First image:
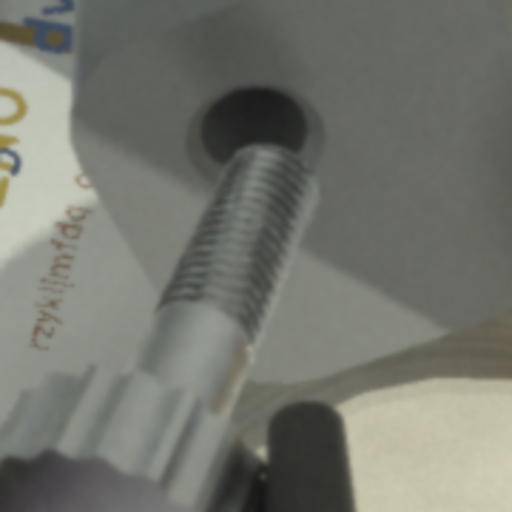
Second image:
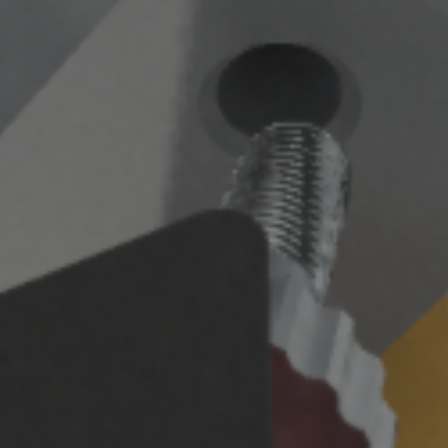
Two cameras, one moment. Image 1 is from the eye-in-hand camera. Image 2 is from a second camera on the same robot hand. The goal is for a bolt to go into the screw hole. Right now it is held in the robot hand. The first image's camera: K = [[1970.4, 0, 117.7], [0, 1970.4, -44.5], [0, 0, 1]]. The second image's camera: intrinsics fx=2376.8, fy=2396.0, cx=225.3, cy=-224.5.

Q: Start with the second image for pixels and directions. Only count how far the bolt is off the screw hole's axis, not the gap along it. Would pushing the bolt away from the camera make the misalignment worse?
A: Yes
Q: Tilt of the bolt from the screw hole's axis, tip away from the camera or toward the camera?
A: Away
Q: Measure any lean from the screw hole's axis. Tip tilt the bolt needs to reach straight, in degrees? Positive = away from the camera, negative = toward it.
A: -18°
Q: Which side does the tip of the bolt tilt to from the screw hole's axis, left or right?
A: Right
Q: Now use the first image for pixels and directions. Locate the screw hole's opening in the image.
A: (255,140)
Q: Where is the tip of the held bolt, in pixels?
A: (273,183)
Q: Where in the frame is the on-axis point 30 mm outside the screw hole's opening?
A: (275,343)
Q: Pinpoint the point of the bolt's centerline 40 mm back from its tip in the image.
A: (142,466)
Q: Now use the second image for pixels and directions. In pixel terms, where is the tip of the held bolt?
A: (296,173)
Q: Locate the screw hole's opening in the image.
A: (279,105)
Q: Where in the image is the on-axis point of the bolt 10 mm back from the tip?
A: (280,223)
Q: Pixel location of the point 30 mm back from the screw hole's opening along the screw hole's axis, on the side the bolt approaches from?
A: (287,358)
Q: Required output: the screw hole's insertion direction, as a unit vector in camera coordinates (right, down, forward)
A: [0.00, -0.52, 0.85]
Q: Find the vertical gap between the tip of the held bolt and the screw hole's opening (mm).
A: 7.9 mm
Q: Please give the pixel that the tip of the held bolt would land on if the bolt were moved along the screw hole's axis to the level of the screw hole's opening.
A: (293,112)
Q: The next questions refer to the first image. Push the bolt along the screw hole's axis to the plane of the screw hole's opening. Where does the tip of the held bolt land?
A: (267,134)
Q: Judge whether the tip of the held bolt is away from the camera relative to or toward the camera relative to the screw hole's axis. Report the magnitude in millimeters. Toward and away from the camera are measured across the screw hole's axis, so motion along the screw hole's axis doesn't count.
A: Toward, 0.6 mm
